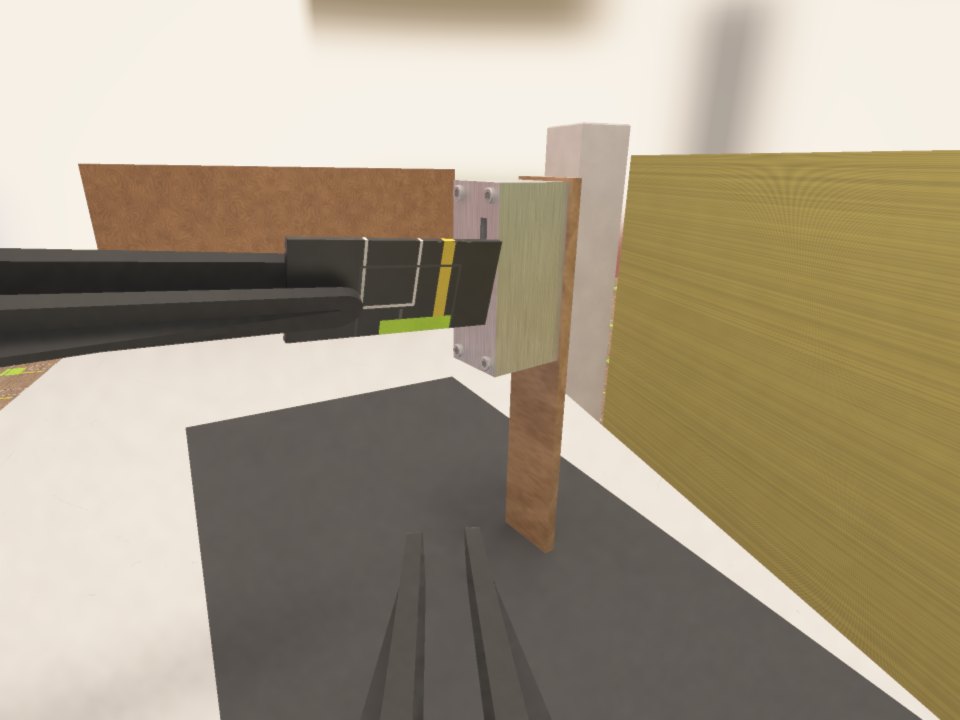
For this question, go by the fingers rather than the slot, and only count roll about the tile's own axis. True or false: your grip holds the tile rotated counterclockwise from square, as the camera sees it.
True

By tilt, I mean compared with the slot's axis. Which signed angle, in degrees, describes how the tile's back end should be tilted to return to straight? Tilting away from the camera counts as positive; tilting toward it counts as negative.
-2.0°

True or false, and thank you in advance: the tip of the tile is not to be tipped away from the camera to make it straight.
False

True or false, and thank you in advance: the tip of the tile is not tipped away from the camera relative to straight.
True

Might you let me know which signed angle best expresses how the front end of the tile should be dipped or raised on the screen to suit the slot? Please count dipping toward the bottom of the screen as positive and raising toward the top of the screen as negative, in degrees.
-4.6°

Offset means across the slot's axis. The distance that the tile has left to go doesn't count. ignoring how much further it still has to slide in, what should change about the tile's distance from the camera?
make it farther

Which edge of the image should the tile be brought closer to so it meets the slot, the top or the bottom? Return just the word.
top

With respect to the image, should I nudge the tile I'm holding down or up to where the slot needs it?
up

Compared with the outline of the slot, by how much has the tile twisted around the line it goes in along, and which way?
Clockwise, 11.4°.
